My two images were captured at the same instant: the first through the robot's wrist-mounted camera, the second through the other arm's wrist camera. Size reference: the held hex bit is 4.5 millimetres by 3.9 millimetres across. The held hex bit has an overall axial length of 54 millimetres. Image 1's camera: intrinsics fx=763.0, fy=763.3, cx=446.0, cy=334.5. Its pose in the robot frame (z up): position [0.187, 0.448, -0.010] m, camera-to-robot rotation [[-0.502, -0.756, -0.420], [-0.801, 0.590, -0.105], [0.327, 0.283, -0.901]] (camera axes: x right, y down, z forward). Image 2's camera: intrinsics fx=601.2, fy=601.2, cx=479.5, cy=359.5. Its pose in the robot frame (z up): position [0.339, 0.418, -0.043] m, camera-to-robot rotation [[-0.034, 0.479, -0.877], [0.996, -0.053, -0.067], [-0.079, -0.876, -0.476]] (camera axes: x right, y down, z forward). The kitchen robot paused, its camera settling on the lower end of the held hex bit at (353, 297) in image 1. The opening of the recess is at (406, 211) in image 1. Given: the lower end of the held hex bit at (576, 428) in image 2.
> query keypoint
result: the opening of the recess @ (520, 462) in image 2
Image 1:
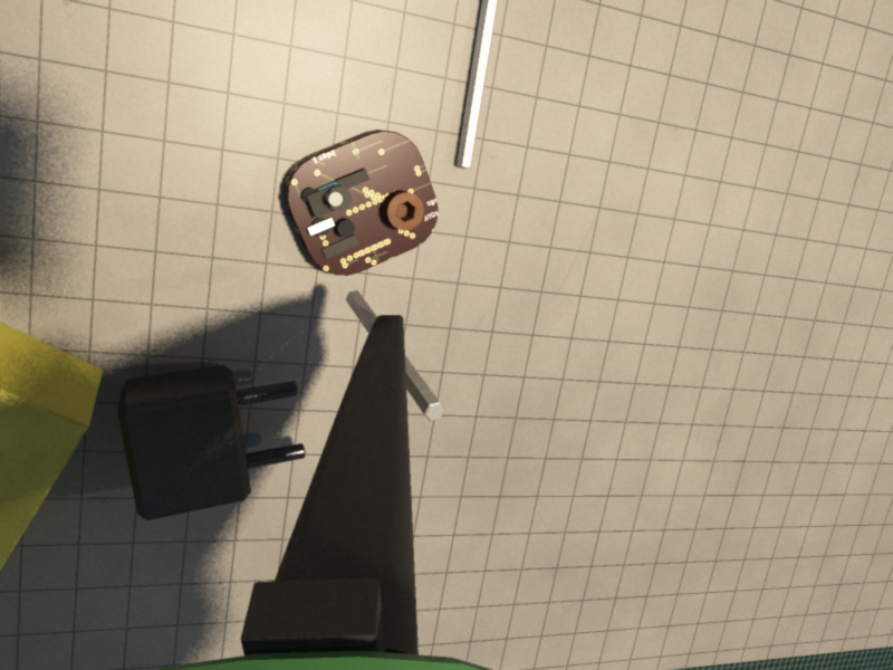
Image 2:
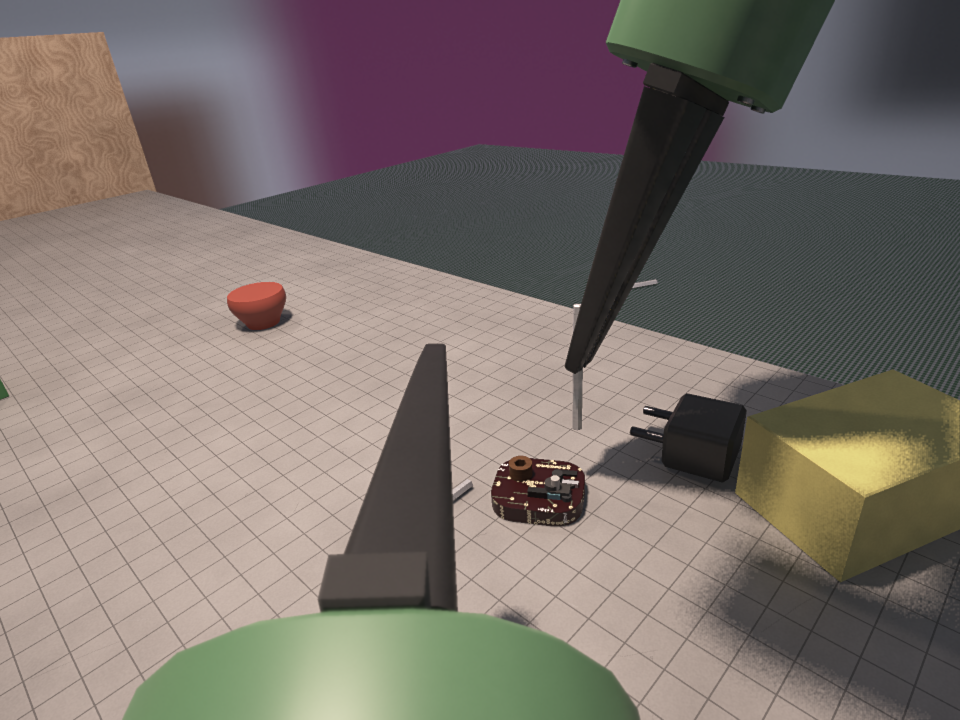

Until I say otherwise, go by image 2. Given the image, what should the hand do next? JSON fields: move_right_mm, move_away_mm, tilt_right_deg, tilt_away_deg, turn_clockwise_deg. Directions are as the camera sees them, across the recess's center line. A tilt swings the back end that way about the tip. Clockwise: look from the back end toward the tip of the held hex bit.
{"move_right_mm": -24.7, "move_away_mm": -8.2, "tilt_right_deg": -2, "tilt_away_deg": -12, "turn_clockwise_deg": -15}
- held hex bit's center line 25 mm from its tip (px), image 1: (386, 343)
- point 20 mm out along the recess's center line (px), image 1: (429, 223)
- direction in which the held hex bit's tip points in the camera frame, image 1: [-0.39, -0.46, 0.80]
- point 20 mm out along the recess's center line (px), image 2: (518, 424)
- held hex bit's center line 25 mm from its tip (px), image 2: (577, 373)
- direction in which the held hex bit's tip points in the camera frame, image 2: [0.03, 0.96, 0.29]
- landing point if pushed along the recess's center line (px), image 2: (576, 450)
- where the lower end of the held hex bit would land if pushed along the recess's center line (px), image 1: (344, 287)
